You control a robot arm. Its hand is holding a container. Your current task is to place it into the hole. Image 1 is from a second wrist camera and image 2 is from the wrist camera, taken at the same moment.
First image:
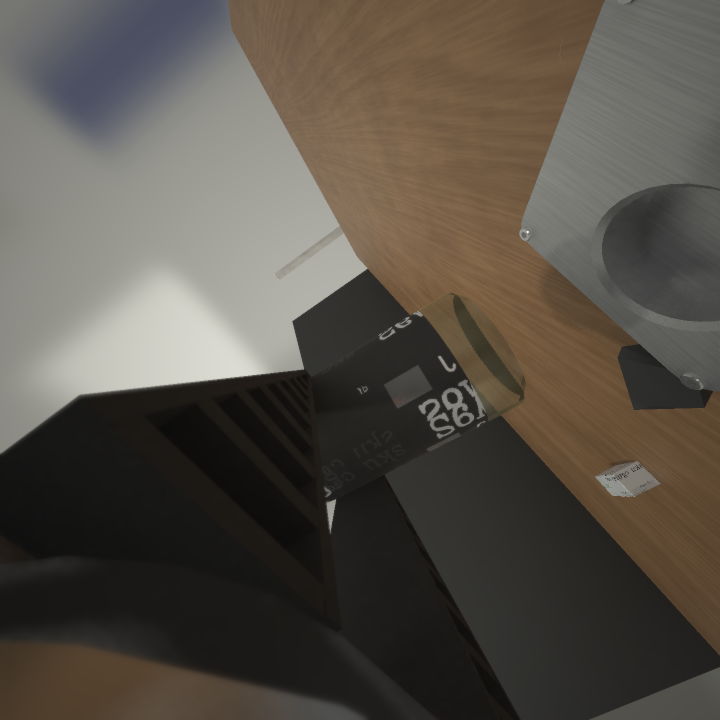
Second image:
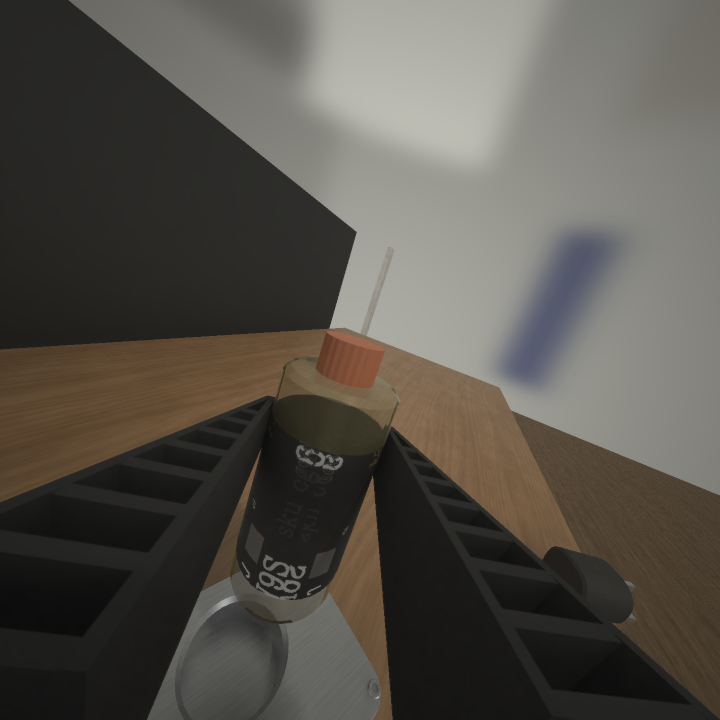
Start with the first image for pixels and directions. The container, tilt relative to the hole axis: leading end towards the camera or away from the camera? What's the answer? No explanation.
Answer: Towards

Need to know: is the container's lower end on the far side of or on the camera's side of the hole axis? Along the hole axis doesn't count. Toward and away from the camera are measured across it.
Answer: Camera's side

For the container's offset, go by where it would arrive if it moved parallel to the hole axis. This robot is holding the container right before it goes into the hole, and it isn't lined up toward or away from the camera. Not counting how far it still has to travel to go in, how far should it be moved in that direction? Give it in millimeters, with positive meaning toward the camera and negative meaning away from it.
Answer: -3.9 mm

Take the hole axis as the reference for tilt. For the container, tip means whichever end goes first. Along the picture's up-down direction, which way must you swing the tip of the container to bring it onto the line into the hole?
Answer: Upward

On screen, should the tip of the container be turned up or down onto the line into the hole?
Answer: up

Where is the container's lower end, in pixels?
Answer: (485, 344)

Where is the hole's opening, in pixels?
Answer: (666, 265)

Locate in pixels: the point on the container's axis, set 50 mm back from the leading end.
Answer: (347, 422)

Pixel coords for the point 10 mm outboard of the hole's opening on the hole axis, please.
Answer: (632, 285)

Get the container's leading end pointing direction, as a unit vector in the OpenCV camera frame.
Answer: [0.84, -0.51, -0.18]

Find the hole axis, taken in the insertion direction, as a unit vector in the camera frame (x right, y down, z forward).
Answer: [0.83, -0.54, -0.12]

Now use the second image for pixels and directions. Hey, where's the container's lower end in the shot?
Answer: (283, 567)

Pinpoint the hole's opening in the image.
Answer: (236, 652)

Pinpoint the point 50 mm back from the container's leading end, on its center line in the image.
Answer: (318, 456)

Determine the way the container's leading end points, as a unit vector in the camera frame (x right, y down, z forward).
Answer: [-0.30, 0.93, 0.21]

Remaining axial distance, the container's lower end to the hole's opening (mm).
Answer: 53.6 mm

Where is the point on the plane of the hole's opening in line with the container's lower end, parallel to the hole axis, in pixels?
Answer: (256, 653)

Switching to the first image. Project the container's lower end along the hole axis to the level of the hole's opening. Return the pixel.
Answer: (657, 238)
